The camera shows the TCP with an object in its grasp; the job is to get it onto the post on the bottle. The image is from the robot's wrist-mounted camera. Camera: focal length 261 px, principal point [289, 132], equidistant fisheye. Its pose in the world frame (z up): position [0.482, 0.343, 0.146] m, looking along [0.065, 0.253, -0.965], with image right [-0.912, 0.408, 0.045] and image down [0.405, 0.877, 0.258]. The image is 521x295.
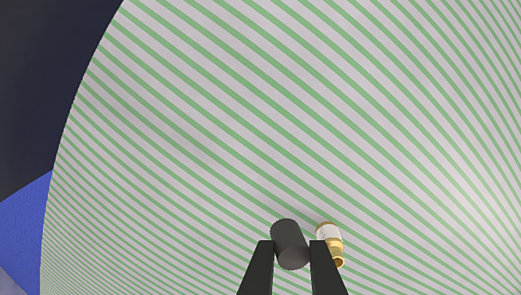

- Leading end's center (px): [284, 230]
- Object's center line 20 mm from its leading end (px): [293, 255]
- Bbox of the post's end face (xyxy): [327, 256, 344, 269]
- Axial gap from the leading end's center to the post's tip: 3.0 mm
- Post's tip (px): [335, 263]

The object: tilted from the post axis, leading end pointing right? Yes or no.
No

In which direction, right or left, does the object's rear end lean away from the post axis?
Right

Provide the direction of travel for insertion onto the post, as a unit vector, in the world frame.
[0.00, 0.00, -1.00]

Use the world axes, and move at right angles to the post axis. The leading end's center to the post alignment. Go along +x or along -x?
-x

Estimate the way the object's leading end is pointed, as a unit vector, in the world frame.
[0.16, -0.07, -0.98]
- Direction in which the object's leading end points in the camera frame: [-0.22, -0.25, 0.94]
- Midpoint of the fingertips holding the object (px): [291, 246]

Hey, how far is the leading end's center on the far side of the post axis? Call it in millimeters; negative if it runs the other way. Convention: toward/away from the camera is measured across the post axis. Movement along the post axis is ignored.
-33.4

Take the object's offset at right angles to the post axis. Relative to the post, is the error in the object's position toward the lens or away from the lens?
Toward the lens
